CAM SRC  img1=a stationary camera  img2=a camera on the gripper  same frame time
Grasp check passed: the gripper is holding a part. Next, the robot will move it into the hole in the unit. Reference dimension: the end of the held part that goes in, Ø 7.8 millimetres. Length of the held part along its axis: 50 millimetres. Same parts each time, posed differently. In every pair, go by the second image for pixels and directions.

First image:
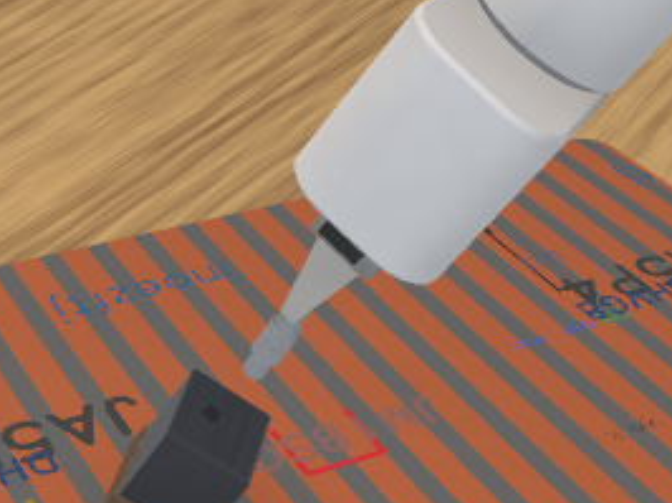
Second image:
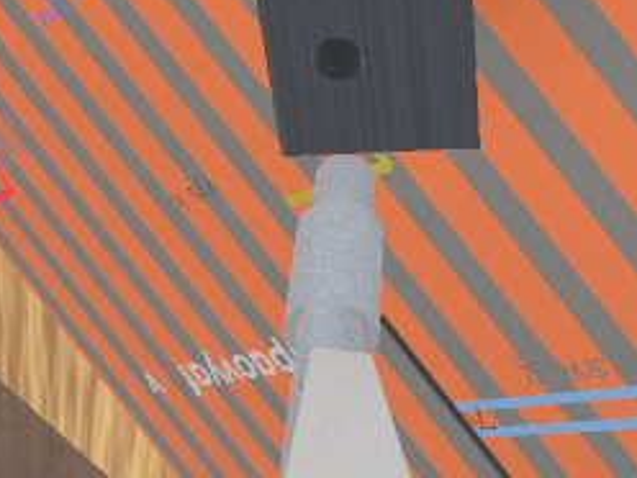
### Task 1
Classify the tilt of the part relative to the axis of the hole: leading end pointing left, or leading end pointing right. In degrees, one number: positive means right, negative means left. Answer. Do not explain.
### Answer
2

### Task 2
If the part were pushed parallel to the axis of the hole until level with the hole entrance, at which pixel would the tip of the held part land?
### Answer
(350, 61)

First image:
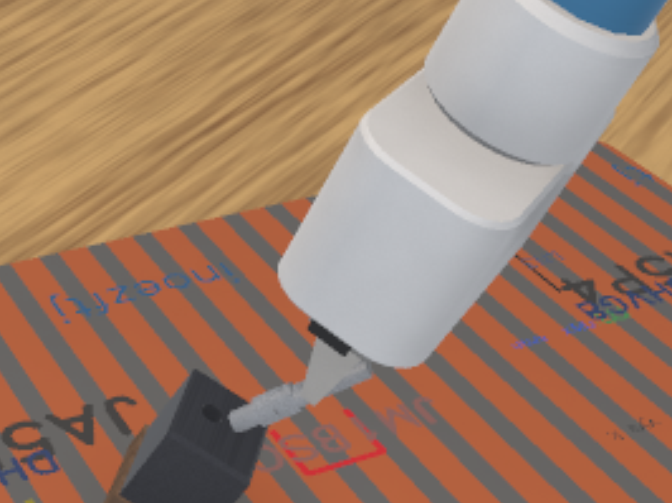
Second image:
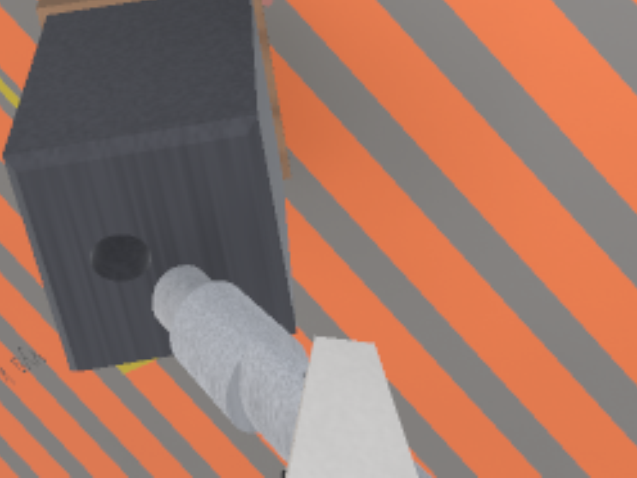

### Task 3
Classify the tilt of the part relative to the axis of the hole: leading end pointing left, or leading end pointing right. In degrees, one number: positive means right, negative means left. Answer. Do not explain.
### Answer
-26

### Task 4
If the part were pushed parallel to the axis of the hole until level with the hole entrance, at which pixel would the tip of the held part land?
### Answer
(177, 268)

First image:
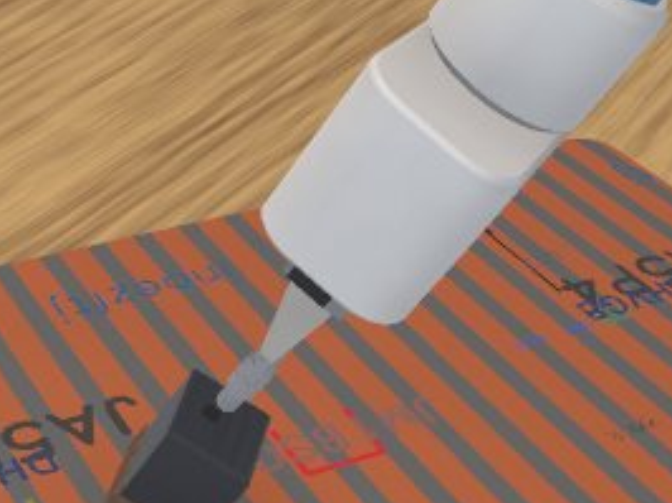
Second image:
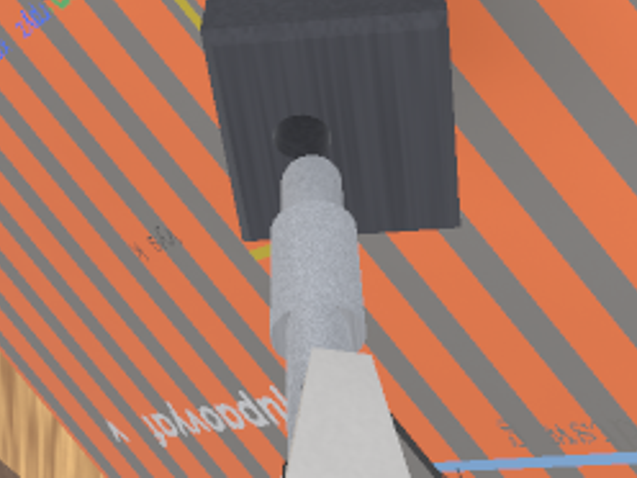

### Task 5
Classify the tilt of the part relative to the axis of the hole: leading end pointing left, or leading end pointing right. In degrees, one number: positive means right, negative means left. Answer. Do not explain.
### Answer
-3

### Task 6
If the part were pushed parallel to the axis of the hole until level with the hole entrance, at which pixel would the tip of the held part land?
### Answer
(312, 139)

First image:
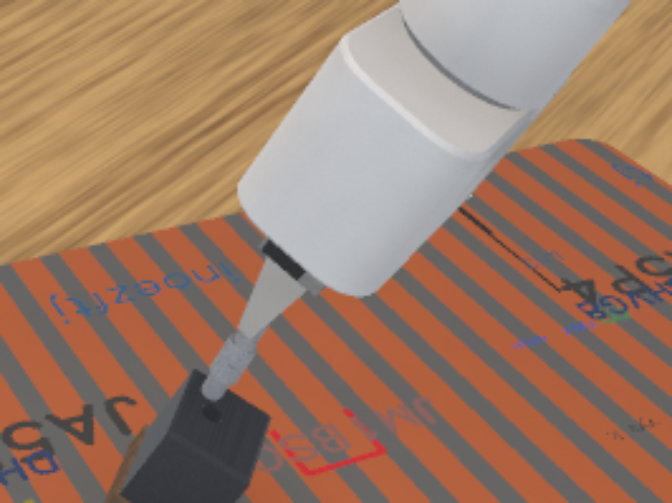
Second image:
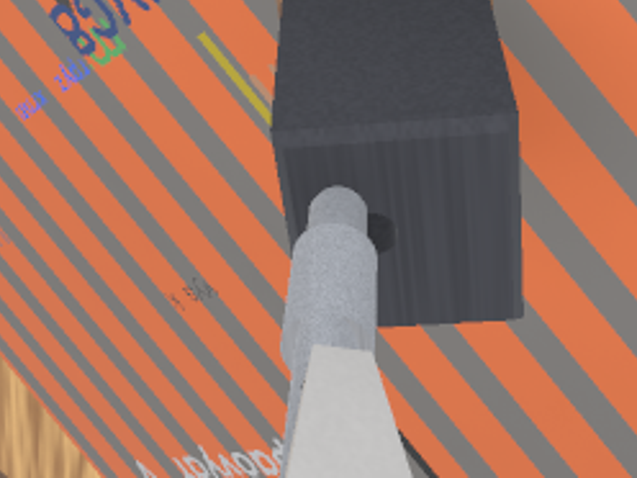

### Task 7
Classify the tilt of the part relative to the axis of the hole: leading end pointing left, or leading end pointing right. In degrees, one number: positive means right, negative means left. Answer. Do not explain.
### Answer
3

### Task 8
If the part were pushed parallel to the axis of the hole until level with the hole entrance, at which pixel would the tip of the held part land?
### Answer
(339, 199)
